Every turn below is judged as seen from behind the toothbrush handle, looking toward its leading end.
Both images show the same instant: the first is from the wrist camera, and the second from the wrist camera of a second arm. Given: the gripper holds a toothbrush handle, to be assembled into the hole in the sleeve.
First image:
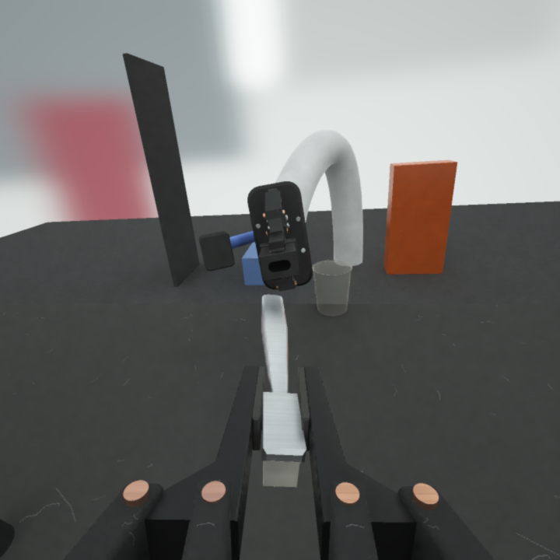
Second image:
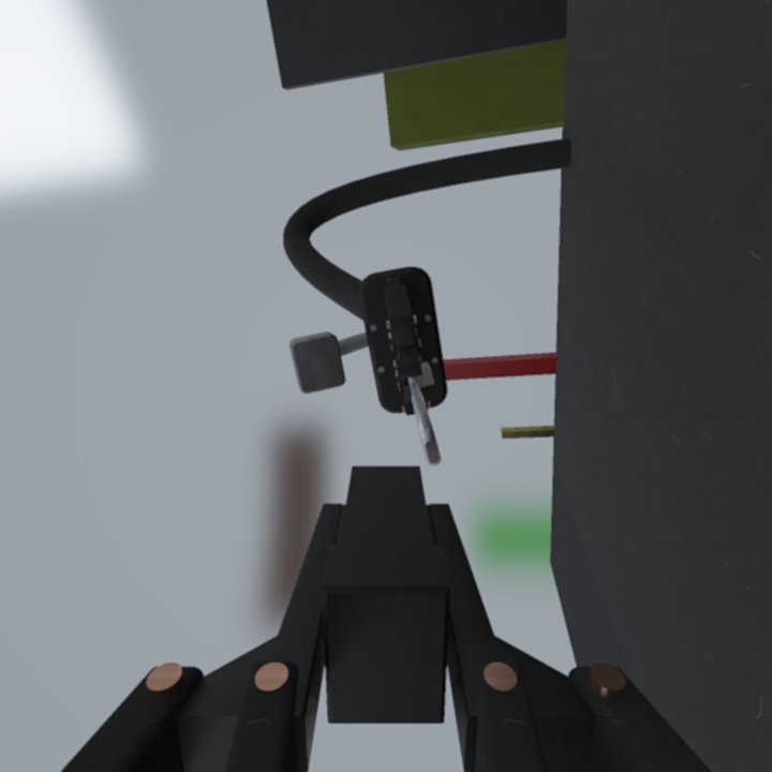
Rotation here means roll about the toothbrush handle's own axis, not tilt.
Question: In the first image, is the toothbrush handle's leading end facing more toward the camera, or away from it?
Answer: Away
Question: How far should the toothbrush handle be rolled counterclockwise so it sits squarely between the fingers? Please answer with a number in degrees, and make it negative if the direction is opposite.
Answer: 5.1
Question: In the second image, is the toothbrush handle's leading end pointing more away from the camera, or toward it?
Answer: Toward
